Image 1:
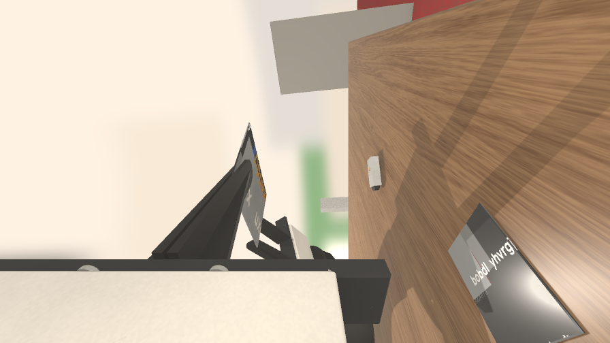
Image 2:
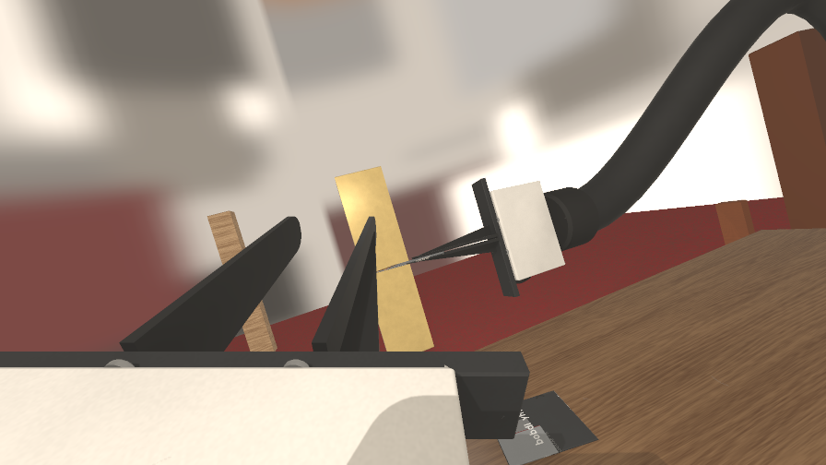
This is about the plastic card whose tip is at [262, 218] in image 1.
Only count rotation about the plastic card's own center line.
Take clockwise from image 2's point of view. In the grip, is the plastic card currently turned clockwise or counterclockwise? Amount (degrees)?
counterclockwise, 0.7°
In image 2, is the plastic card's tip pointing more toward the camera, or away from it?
toward
